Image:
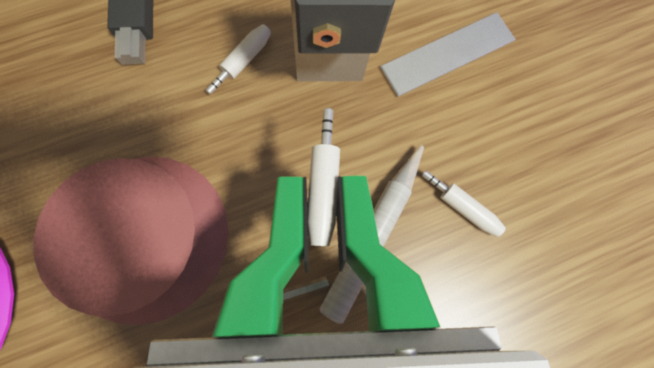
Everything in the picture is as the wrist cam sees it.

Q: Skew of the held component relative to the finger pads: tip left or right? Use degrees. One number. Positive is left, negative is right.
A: -5
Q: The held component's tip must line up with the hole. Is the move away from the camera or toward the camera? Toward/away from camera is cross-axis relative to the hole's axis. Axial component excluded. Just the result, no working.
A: toward
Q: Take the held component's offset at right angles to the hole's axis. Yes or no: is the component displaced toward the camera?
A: No
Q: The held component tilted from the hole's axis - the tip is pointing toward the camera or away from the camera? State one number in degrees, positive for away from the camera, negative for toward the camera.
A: 0
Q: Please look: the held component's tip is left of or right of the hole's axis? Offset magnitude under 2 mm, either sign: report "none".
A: none
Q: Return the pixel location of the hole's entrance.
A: (326,38)
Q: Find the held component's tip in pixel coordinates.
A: (328,109)
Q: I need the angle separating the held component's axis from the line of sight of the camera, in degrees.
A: 66°
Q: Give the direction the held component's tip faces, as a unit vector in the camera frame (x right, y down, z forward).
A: [0.06, -0.98, 0.20]
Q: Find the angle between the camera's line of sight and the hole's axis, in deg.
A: 56°
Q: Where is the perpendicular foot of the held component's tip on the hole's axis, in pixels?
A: (328,100)
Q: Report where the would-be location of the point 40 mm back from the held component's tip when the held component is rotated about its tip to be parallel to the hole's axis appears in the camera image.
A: (332,227)
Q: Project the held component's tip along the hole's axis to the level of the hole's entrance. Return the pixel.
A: (326,51)
